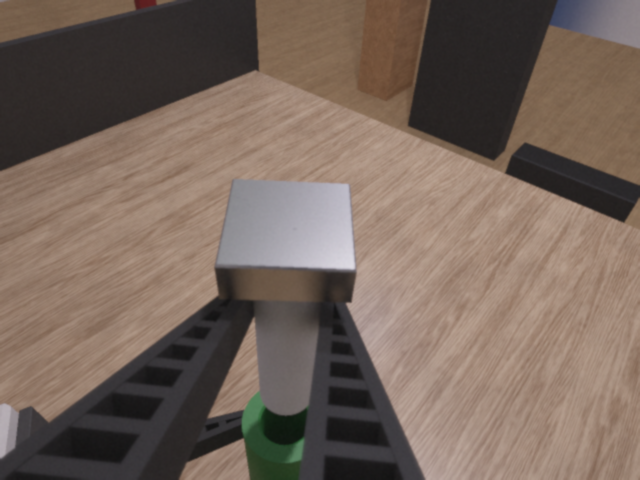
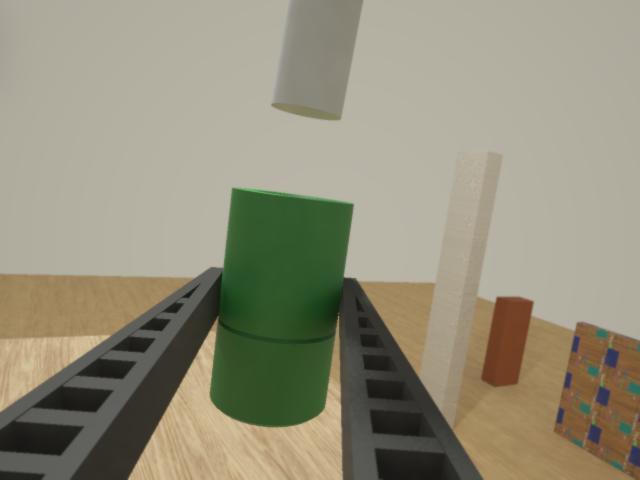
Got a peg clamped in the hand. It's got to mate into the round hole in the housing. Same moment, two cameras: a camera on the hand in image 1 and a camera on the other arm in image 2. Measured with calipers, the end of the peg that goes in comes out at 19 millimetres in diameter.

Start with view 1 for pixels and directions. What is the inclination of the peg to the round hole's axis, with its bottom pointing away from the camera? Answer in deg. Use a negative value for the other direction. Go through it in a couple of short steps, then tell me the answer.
If it were straight, the peg would be seen about 30° from end-on
It's seen about 28° from end-on
Its rear end leans 30 - 28 = 2° towards the camera, so its bottom points away from the camera
Answer: 2
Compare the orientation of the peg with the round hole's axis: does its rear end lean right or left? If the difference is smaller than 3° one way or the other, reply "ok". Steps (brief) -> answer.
Bottom at (286, 389)
50 mm back along its center line: (288, 301)
If it were straight, that would be at (285, 294)
The difference has a component of 2.2 px right
At about 3.62 px/mm, that's 2.2 / 3.62 = 0.6 mm
Its rear end leans asin(0.6 / 50) = 1° that way, so its bottom points left
Answer: ok
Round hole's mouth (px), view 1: (285, 419)
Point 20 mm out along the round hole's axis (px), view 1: (284, 392)
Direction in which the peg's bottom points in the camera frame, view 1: [-0.07, 0.70, 0.71]
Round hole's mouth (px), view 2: (293, 195)
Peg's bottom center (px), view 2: (306, 112)
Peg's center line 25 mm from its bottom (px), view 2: (323, 14)
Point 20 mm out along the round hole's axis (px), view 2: (303, 120)
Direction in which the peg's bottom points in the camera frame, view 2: [-0.19, 0.97, 0.13]
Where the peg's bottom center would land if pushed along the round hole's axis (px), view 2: (295, 195)
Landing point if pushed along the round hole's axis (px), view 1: (287, 420)
